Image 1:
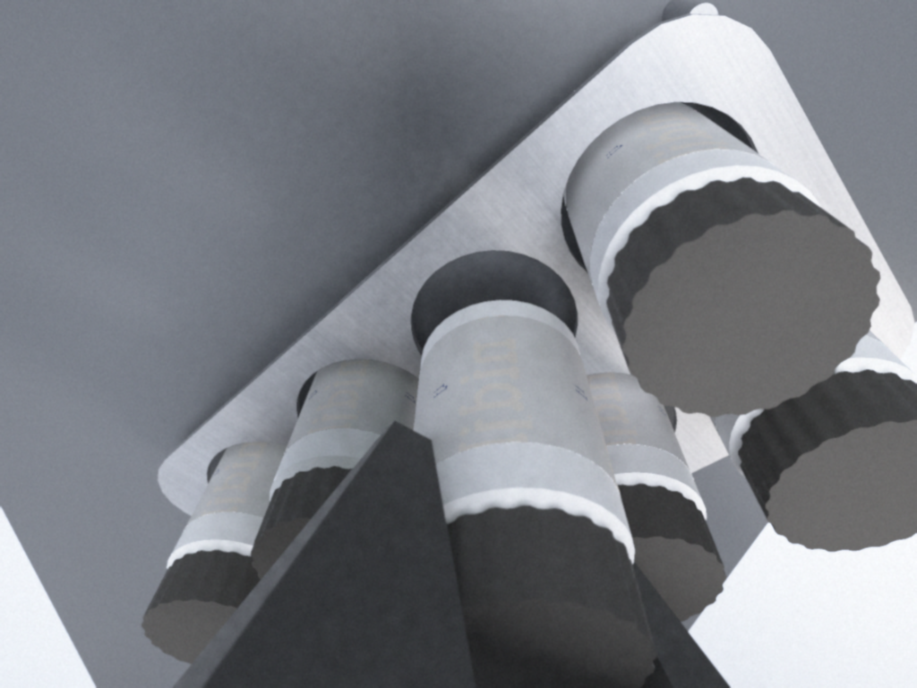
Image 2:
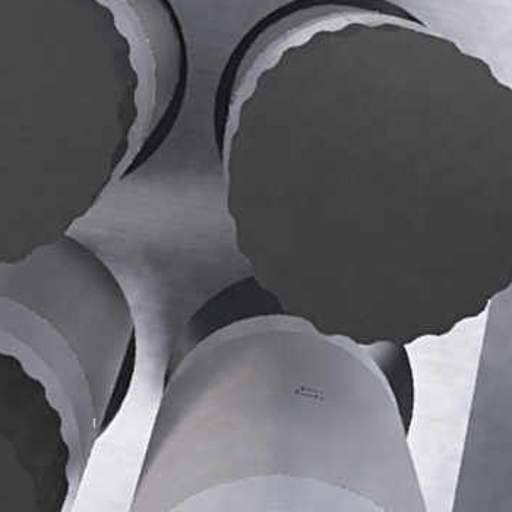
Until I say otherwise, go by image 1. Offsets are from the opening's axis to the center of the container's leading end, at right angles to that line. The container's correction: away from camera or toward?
Toward the camera.
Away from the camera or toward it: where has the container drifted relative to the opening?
Away from it
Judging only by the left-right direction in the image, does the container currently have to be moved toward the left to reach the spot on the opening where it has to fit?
Yes
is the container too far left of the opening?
no
